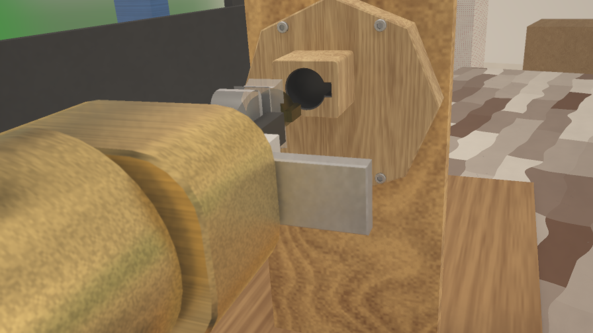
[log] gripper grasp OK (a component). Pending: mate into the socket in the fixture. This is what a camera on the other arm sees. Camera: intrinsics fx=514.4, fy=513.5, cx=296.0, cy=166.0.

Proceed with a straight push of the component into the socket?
Not yet. Shift the component 4.8 mm right and 3.2 mm up in the image. Then push it straight in.
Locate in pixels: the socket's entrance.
[305, 89]
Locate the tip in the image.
[279, 105]
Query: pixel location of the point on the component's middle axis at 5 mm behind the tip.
[275, 108]
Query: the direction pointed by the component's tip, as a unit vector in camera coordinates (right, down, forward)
[0.35, -0.36, 0.86]
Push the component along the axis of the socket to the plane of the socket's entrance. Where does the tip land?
[296, 94]
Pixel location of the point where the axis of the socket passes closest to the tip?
[289, 100]
